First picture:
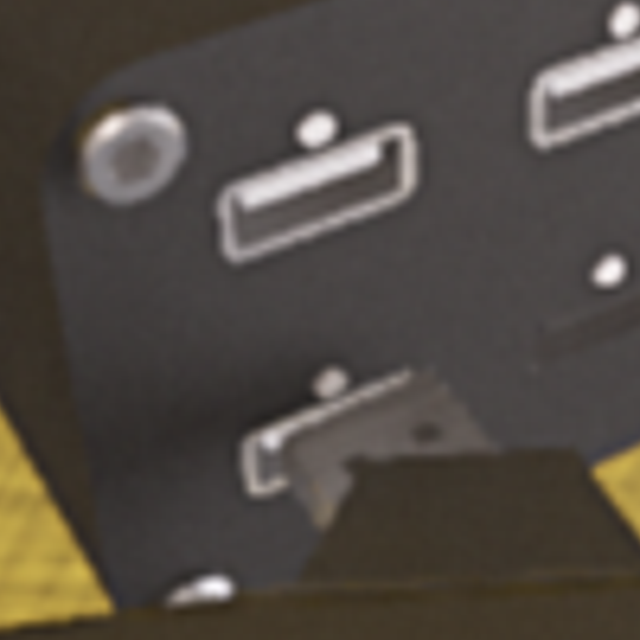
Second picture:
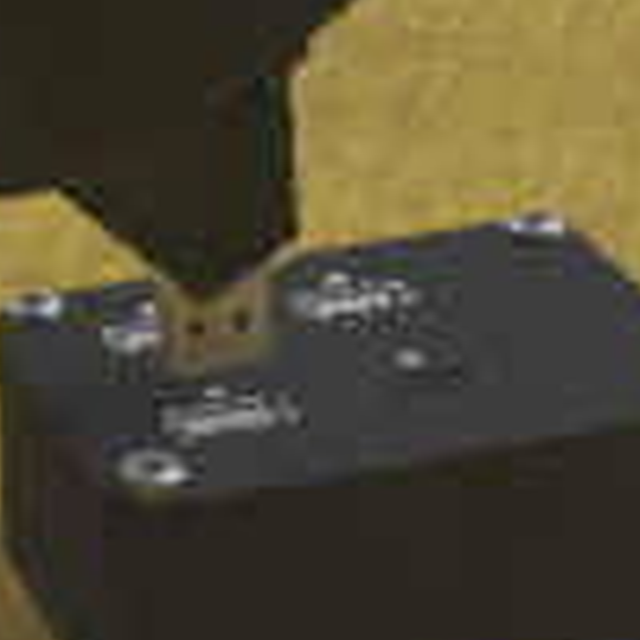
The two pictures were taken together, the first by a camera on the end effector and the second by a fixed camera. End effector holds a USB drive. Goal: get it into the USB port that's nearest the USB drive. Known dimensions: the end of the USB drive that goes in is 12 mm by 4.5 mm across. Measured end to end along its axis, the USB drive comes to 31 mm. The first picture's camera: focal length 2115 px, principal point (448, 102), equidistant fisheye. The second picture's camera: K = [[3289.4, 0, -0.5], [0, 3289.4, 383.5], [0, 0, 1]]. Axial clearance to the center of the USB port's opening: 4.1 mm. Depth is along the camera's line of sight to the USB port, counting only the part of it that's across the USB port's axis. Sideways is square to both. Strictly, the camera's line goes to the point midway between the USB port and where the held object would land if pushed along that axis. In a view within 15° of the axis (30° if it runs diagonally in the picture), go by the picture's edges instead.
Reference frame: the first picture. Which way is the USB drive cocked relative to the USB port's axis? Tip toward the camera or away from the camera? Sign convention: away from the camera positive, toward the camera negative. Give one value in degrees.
+2

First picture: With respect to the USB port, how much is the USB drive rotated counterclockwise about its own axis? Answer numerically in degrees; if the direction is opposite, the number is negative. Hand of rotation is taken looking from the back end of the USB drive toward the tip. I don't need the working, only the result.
+3

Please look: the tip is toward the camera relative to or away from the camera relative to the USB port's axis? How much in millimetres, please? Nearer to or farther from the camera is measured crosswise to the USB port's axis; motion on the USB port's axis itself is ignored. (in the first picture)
Toward, 4.8 mm

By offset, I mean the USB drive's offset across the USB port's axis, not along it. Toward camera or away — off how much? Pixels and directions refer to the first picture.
4.8 mm toward the camera.
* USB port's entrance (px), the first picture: (332, 434)
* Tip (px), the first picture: (355, 421)
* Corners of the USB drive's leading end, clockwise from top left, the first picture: (275, 432), (428, 365), (433, 410), (282, 477)
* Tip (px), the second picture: (214, 363)
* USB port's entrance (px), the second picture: (230, 416)
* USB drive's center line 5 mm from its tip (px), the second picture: (212, 322)
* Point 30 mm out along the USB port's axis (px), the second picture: (227, 164)
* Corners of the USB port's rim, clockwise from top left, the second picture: (168, 415), (276, 397), (293, 417), (183, 436)
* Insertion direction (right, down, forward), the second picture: [0.04, 0.89, 0.45]
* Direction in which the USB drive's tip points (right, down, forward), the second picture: [0.06, 0.91, 0.41]
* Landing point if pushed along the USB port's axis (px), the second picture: (214, 396)
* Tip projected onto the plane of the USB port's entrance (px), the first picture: (328, 385)
